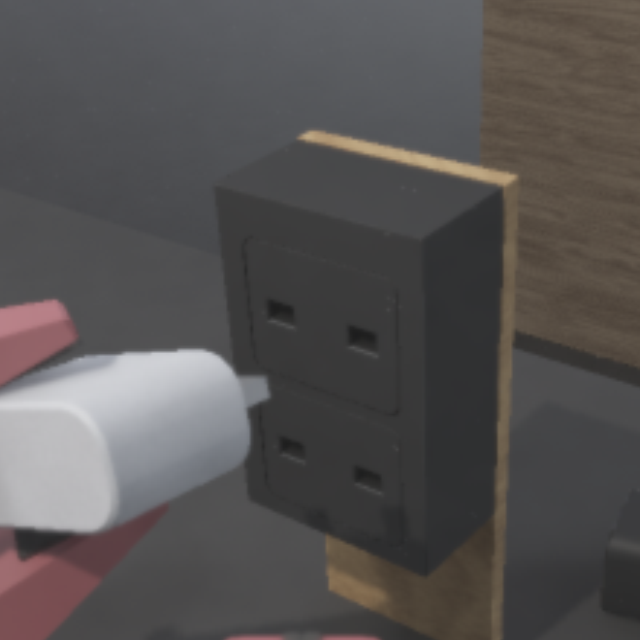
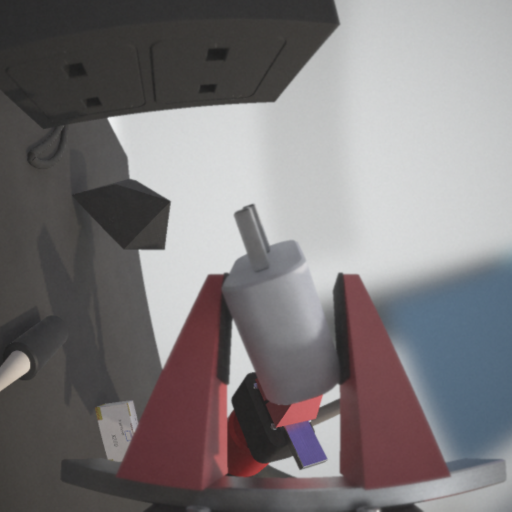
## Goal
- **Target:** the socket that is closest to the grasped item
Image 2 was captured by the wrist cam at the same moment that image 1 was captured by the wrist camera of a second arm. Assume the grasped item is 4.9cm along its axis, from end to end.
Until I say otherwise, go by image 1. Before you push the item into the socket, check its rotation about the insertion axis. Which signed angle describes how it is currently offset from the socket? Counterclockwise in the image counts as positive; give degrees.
+17.4°
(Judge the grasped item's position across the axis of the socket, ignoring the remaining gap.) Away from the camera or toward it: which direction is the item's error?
Toward the camera.
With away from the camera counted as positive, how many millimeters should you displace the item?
6.6 mm
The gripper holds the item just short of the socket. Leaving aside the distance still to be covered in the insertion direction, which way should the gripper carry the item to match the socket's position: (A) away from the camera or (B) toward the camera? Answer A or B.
A
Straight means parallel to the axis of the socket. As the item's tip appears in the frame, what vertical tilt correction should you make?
Tip tilted up
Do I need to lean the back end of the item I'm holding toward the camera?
No.
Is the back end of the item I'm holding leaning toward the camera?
Yes.
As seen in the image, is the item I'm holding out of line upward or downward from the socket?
upward
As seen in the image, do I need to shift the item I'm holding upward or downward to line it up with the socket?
downward
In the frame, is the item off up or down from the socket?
up
